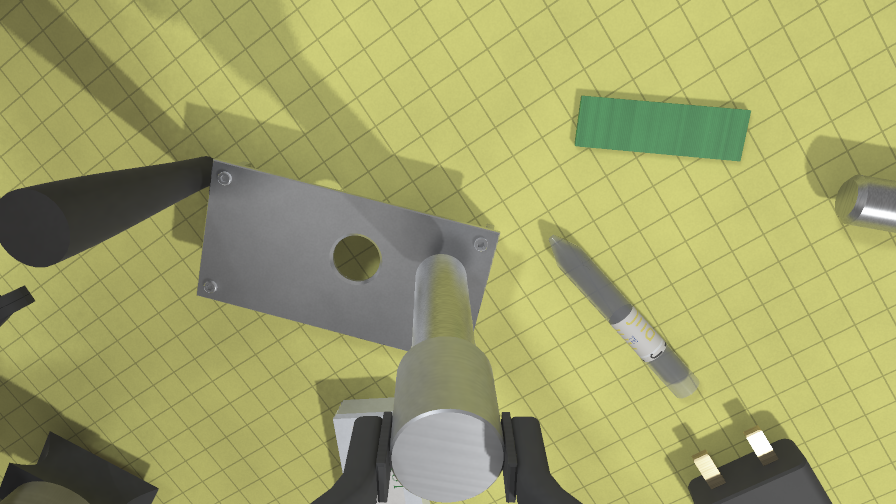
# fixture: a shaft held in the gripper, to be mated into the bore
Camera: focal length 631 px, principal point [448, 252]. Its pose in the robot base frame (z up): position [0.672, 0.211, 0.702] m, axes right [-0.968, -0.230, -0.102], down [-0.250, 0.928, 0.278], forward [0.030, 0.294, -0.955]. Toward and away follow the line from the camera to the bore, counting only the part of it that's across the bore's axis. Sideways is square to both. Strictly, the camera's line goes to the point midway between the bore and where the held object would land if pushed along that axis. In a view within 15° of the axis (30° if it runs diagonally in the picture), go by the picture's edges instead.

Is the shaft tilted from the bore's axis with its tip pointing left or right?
left
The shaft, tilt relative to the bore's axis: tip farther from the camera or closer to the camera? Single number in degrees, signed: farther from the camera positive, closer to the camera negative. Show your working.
Tip at [440, 275]
50 mm back along its center line: [443, 352]
If it were straight, that would be at [419, 334]
The difference has a component of 4.3 px farther from the camera
At about 3.46 px/mm, that's 4.3 / 3.46 = 1.2 mm
Its tail end leans asin(1.2 / 50) = 1° that way, so its tip points closer to the camera
Answer: -1
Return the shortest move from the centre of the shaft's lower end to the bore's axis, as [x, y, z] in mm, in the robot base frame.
[31.7, 6.4, 0.0]
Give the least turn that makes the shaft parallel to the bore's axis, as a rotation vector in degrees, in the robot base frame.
[4, 8, 0]
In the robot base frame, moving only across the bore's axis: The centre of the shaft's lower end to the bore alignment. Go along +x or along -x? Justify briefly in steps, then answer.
Move right ≈ -28.4 mm, along [-0.96, 0.29, 0.00]
Move farther from the camera ≈ 15.4 mm, along [0.29, 0.96, 0.00]
x: -28.4 × -0.96 + 15.4 × 0.29 = 31.7 mm
Answer: +x
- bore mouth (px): [355, 259]
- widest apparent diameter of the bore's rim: 48 px
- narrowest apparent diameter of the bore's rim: 45 px
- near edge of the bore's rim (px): [366, 239]
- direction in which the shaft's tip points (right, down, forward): [-0.03, -0.38, 0.93]
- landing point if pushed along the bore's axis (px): [444, 265]
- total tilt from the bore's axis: 9°
